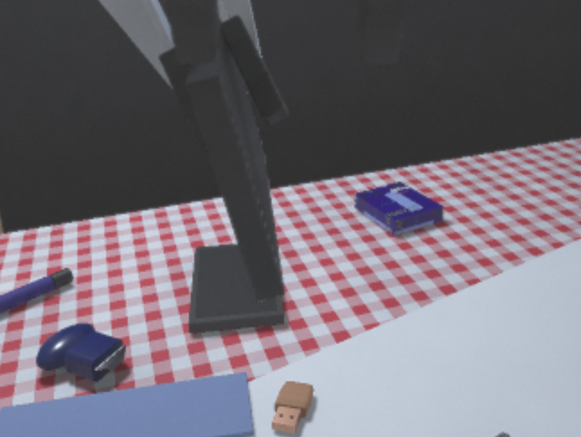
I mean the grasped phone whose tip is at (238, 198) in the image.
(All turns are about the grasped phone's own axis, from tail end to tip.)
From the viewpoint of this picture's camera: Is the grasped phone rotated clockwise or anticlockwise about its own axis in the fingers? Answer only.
clockwise

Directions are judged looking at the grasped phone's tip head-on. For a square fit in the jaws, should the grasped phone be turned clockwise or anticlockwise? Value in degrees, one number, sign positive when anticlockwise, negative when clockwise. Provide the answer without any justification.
+12

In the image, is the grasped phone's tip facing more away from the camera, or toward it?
toward

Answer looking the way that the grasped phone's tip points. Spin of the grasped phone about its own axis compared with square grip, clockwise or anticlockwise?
anticlockwise
